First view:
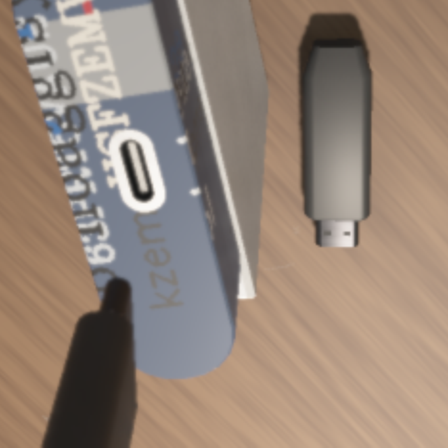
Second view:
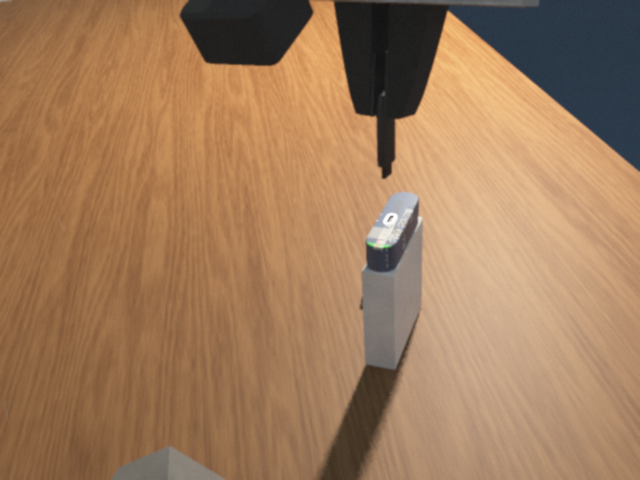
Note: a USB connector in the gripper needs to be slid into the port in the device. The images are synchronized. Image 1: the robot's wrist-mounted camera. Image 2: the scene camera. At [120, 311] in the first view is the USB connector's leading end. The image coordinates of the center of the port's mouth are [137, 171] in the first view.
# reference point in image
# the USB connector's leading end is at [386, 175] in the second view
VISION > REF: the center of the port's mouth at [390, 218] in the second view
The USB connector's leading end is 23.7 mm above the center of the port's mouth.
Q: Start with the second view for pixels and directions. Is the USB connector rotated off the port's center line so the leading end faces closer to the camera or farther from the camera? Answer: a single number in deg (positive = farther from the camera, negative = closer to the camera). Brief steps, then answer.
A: If it were straight, the USB connector would be seen about 64° from end-on
It's seen about 64° from end-on
Its tail end leans 64 - 64 = 0°
Answer: 0
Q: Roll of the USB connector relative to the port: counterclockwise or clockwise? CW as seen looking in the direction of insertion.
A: clockwise
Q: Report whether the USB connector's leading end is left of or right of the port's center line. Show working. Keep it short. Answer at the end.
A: Leading end at [386, 175], port at [390, 218]
Gap along the axis ≈ 23.7 mm
Pushed straight in, it lands at [387, 218]
Its miss has a component of 2.9 px left
Scale that way ≈ 1.98 px/mm
Offset = 2.9 / 1.98 = 1.5 mm
Answer: left
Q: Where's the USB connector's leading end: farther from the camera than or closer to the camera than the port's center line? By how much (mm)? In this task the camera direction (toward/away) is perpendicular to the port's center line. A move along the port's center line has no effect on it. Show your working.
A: The second view: leading end at [386, 175], port at [390, 218]
The first view: leading end at [120, 311], port at [137, 171]
Let g be the gap along the axis, d the offset away from the second view's camera, and s the offset to the right in the second view
s ≈ -1.5 mm
In the second view it looks 21.1 mm out along the axis: 0.87 g + 0.49 d = 21.1
In the first view it looks 1.7 mm across the axis (right is positive): 0.67 d - 0.74 s = 1.7
Solving: g = 23.8 mm, d = 0.9 mm
Answer: 0.9 mm farther
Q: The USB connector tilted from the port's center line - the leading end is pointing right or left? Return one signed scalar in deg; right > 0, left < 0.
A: 0
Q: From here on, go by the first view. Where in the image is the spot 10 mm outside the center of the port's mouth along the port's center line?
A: [123, 222]
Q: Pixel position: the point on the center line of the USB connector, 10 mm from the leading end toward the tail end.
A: [102, 388]
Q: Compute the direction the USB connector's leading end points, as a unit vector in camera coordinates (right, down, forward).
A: [0.09, -0.38, 0.92]
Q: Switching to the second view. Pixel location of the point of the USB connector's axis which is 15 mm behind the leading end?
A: [386, 147]
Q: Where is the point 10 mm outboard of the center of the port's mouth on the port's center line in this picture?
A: [390, 201]
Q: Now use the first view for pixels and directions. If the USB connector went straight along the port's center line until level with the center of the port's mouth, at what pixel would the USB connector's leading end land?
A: [152, 173]
